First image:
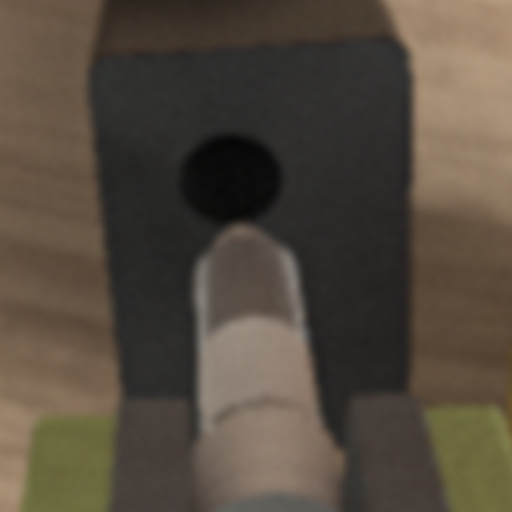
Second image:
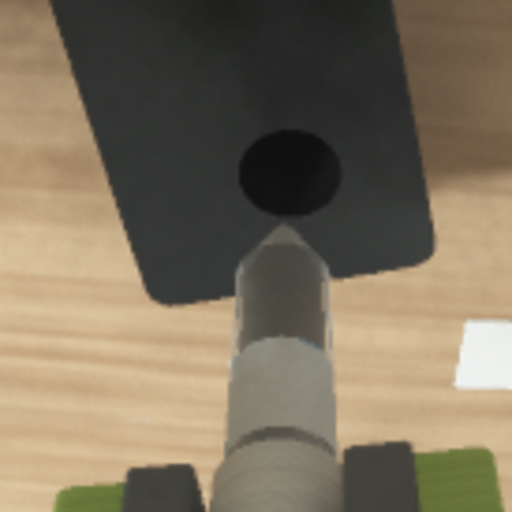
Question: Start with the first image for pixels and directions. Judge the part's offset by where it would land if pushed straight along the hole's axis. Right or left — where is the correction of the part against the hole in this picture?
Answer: Left
